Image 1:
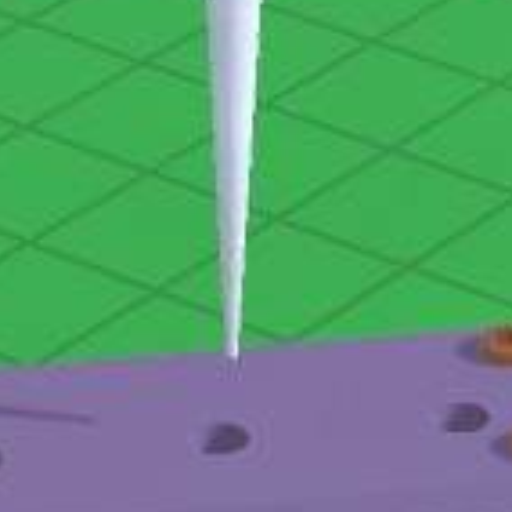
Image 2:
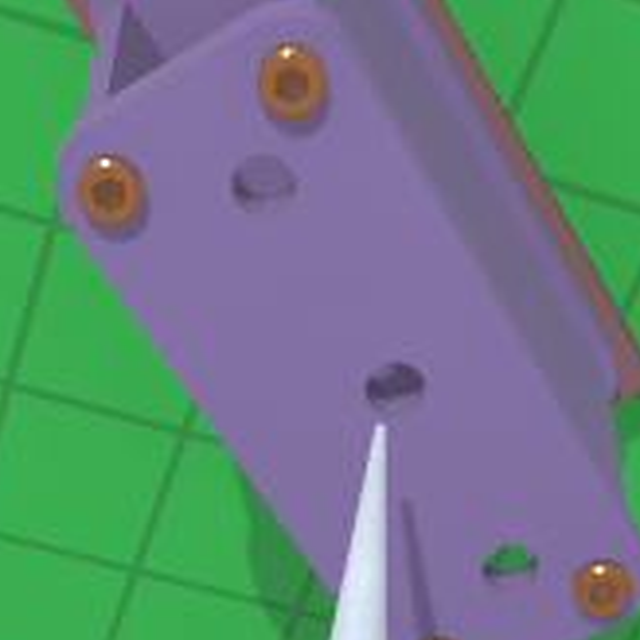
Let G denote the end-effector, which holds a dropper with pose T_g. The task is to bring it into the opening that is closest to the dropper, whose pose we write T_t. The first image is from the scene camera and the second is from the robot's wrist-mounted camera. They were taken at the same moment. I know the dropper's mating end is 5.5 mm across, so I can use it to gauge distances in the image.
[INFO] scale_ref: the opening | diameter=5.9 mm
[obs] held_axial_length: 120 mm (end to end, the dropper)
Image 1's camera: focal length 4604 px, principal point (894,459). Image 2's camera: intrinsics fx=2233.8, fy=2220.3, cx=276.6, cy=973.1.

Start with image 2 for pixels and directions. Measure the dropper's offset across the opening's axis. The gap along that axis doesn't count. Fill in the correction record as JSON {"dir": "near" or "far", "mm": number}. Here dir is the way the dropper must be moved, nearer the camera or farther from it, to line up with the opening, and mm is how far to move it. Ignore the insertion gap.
{"dir": "far", "mm": 1}
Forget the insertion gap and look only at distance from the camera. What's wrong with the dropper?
Too close to the camera.
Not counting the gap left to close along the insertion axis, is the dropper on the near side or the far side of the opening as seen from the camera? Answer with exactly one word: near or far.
near
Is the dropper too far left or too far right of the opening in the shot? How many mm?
Left, 2 mm
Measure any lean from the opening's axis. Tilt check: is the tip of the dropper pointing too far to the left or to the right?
right
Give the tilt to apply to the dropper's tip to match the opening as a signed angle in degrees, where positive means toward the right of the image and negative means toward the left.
-4°
